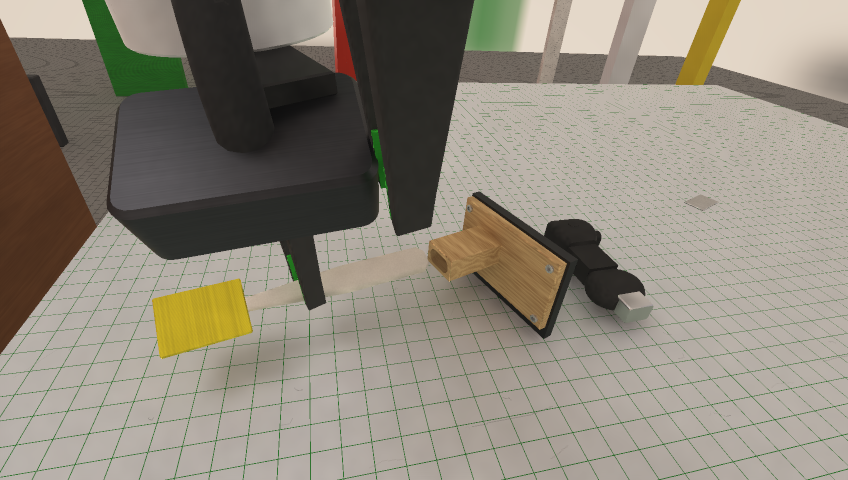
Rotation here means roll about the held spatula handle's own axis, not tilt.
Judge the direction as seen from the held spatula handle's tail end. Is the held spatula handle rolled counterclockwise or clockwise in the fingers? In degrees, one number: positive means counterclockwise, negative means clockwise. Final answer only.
-24

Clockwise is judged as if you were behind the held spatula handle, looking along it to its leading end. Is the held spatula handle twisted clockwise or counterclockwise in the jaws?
clockwise

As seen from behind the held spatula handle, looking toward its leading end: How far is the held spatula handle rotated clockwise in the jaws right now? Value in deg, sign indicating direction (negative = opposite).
24

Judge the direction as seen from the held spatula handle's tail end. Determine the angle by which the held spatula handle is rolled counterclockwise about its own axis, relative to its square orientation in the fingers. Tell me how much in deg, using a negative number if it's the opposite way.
-24
